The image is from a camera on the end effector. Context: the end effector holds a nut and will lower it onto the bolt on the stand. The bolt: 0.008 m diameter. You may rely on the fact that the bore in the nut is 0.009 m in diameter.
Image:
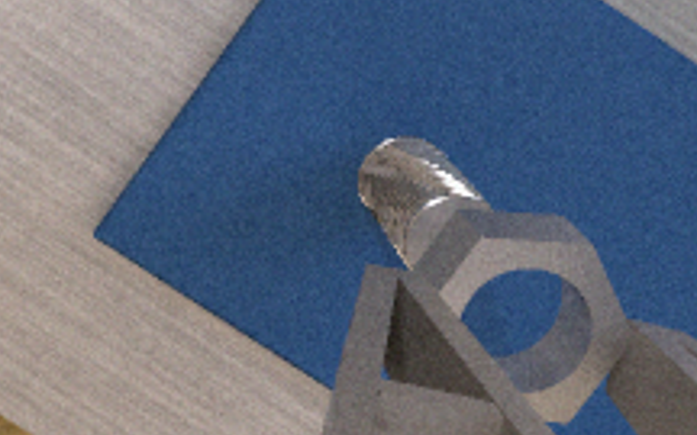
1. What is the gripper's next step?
It's lined up and straight, so guide it straight on.

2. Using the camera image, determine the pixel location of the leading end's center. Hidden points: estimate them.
(498,297)

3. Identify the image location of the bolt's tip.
(454,243)

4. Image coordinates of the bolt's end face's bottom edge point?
(451,291)

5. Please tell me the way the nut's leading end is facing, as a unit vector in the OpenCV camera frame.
[0.04, -0.21, 0.98]

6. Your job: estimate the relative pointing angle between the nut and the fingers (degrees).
0°

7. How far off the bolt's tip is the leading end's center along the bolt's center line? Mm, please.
12.7 mm

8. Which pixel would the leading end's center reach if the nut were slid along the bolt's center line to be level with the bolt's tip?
(454,241)

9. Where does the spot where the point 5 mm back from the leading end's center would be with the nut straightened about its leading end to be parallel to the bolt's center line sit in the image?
(517,321)

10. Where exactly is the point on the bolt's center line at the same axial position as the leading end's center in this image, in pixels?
(498,299)
